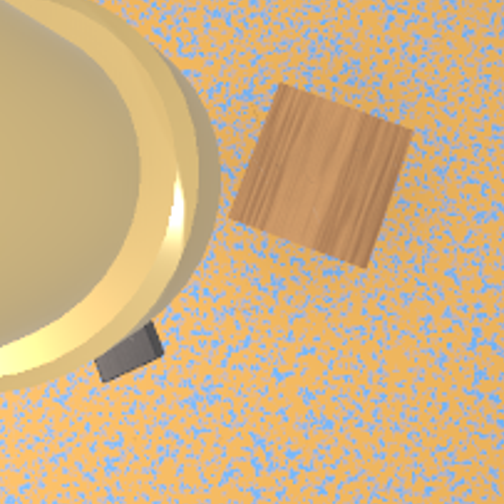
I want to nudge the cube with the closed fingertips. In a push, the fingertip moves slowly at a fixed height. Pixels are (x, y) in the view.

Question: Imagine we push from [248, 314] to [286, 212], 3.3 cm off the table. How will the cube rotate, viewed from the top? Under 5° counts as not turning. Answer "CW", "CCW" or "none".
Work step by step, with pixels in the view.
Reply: In the view, it goes mostly up.
The center of mass is at [322, 176].
The push's line passes left of the center of mass.
Pushing up, left of the center of mass, turns it clockwise.
Answer: CW
